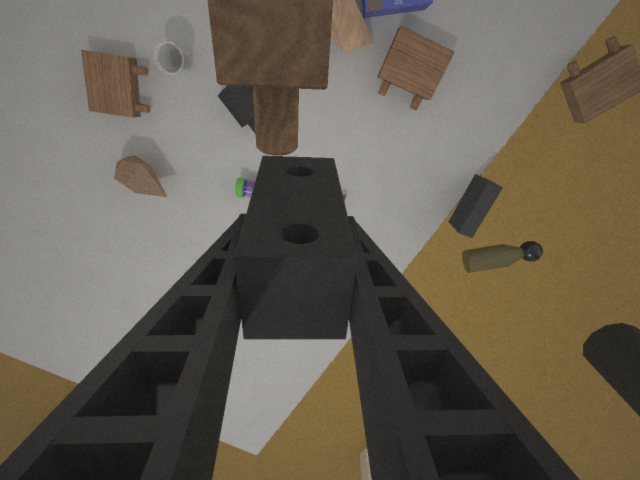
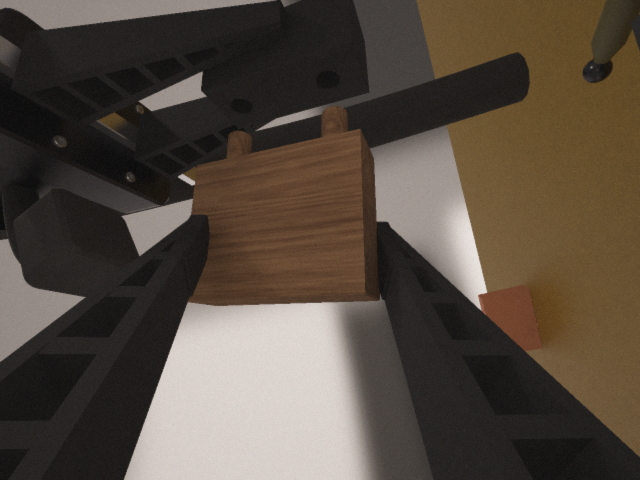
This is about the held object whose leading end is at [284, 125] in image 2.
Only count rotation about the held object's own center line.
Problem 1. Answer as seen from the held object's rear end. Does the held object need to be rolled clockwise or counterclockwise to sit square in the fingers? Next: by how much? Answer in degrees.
Clockwise, 27°

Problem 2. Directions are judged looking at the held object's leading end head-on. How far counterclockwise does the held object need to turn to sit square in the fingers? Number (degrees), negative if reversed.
27

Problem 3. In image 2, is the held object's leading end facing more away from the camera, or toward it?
Away

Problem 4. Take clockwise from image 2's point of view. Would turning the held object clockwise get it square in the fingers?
Yes
